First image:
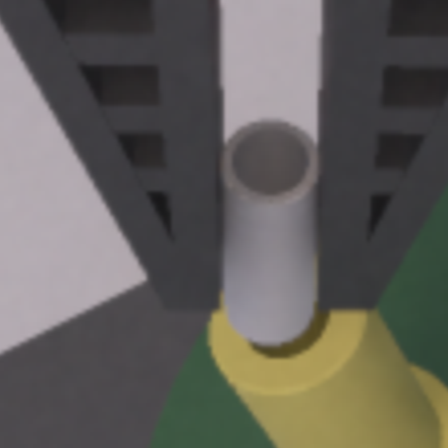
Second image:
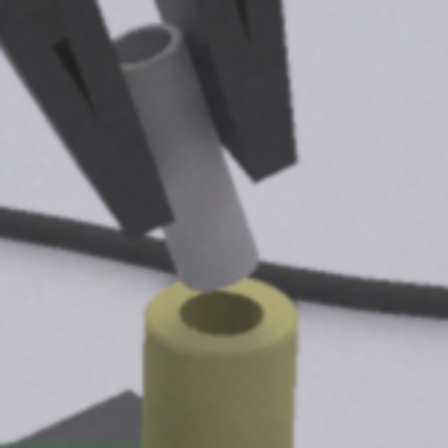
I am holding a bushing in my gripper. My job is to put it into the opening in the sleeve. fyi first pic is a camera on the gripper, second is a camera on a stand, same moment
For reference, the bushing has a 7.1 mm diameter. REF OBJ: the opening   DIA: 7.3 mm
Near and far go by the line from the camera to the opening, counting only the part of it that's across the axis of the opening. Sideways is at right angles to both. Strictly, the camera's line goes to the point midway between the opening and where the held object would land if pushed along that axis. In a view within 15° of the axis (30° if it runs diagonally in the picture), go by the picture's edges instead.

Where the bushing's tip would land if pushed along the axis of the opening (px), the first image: [285, 328]
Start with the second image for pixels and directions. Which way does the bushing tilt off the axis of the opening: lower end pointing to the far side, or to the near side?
Far side
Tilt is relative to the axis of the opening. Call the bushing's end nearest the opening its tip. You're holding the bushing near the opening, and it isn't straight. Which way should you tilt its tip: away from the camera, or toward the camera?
toward
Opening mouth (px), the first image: [286, 318]
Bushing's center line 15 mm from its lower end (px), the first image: [270, 213]
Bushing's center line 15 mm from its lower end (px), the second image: [168, 123]
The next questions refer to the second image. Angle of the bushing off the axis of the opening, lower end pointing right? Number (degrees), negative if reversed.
+18
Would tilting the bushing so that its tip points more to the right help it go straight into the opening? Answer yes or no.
no
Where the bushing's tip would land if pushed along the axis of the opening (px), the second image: [218, 308]
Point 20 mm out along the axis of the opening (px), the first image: [204, 193]
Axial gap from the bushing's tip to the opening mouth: 4.2 mm
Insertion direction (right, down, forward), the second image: [-0.02, 0.89, 0.46]
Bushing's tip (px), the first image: [269, 304]
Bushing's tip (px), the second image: [219, 266]
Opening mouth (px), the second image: [221, 313]
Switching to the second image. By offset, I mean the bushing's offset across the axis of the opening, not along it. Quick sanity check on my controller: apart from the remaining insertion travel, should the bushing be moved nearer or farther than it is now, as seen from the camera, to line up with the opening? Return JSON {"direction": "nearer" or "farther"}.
{"direction": "nearer"}
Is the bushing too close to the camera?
No.
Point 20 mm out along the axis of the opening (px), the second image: [228, 107]
